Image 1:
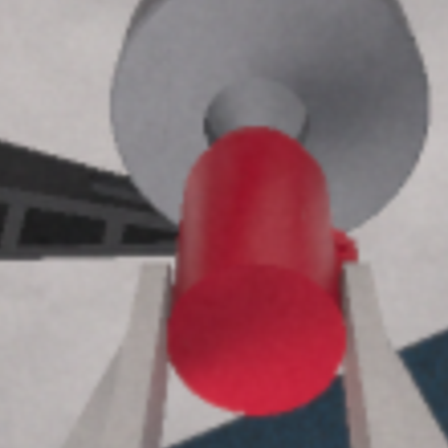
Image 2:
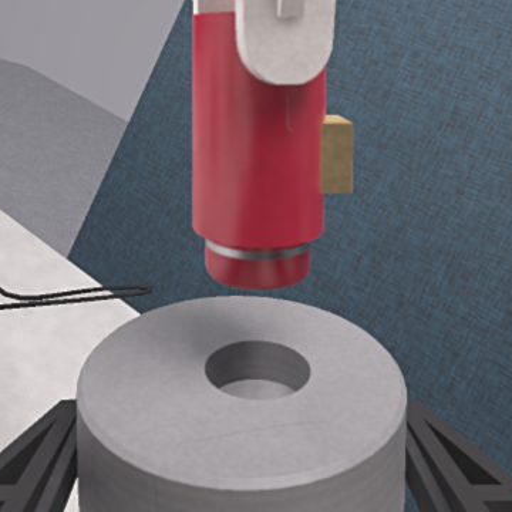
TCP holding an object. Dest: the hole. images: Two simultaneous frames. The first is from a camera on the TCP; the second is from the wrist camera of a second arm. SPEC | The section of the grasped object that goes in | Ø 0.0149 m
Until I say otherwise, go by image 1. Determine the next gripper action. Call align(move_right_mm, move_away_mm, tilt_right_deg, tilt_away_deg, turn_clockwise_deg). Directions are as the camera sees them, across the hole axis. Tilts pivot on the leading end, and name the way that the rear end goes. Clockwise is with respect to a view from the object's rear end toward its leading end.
align(0.0, 0.0, 0, 0, 0)
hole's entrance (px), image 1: x=256, y=126
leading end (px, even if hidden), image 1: x=256, y=174
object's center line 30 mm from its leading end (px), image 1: x=256, y=307
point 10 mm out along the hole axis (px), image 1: x=256, y=158
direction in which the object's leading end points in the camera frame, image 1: [0.01, -0.35, 0.94]
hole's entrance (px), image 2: x=257, y=367
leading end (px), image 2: x=257, y=269
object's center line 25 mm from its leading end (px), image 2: x=258, y=94
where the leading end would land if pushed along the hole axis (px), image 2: x=257, y=367
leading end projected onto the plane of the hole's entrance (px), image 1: x=256, y=126
